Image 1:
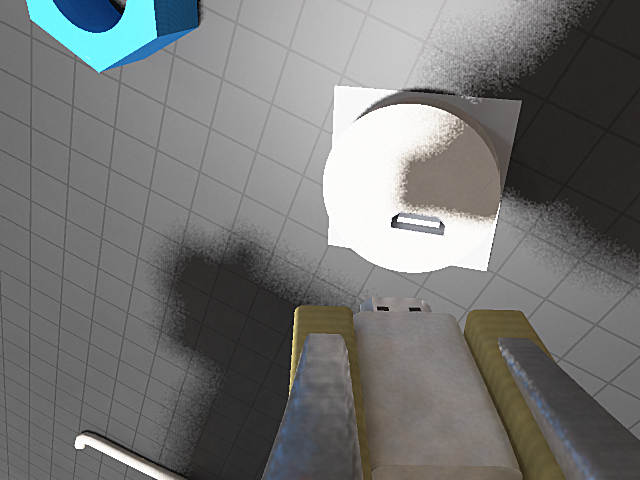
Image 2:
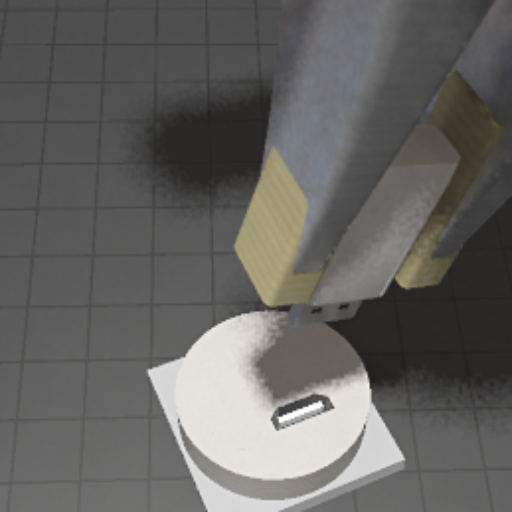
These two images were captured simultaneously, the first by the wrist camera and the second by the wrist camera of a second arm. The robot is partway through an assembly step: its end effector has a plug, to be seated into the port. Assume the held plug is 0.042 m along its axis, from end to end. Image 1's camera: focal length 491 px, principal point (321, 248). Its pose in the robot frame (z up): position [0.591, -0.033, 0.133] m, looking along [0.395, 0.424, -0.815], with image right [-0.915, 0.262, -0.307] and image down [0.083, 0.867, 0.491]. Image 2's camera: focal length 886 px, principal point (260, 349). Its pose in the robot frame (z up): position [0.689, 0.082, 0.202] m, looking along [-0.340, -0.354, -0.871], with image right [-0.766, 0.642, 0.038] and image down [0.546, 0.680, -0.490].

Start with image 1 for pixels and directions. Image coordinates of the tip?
(394, 306)
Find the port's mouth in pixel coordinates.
(417, 223)
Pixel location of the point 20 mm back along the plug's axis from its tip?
(412, 374)
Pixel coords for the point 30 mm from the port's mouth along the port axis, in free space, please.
(398, 275)
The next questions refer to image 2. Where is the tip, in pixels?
(318, 314)
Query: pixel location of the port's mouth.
(300, 410)
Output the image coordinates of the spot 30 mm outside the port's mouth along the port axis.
(307, 337)
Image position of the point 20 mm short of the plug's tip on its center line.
(355, 241)
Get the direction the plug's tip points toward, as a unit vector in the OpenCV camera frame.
[-0.29, 0.63, 0.72]
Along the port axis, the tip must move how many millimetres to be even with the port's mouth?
39.9 mm
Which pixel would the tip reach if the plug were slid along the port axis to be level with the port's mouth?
(308, 414)
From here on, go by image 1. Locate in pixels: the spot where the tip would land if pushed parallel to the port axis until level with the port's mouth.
(420, 229)
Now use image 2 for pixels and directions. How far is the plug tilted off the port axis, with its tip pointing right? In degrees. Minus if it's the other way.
-16
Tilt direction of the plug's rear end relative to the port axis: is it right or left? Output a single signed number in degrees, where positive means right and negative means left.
16
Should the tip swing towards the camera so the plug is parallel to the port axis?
no
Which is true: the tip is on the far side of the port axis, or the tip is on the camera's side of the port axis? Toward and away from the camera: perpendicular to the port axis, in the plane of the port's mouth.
camera's side
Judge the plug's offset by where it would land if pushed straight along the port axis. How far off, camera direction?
1.0 mm too close to the camera.
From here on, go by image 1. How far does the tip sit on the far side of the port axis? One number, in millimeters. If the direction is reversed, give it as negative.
1.5
